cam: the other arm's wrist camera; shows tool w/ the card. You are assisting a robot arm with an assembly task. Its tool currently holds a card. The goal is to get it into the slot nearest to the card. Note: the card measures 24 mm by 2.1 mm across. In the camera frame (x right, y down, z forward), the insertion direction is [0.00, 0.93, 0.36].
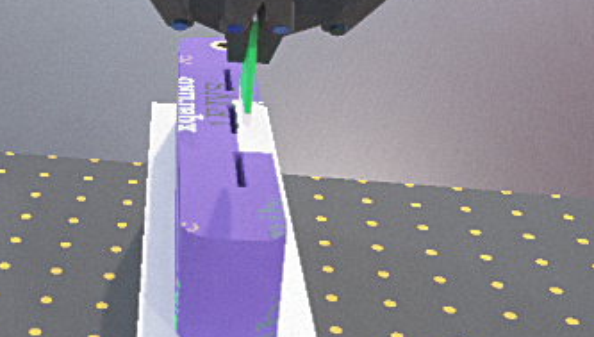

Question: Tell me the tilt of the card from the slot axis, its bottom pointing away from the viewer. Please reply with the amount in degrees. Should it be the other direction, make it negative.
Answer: 0
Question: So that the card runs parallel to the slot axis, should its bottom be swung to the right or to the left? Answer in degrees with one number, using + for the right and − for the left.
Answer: 0
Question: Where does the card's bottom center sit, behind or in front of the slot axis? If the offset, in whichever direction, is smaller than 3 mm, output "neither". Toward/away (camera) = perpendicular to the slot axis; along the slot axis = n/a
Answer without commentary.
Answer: neither
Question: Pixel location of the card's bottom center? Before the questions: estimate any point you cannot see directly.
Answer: (244, 110)
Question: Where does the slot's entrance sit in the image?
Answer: (240, 168)
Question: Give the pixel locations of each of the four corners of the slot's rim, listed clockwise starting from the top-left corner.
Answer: (234, 152), (241, 152), (246, 186), (238, 185)
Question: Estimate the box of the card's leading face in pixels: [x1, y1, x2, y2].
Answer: [238, 95, 250, 125]
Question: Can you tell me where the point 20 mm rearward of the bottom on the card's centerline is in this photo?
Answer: (249, 47)
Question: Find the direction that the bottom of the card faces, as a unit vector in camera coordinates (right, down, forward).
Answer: [0.00, 0.93, 0.36]
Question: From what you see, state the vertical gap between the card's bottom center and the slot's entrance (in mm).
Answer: 19.7 mm
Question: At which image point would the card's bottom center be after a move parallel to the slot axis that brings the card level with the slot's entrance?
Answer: (240, 168)
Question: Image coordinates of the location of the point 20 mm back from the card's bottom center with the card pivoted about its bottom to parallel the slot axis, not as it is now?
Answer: (248, 47)
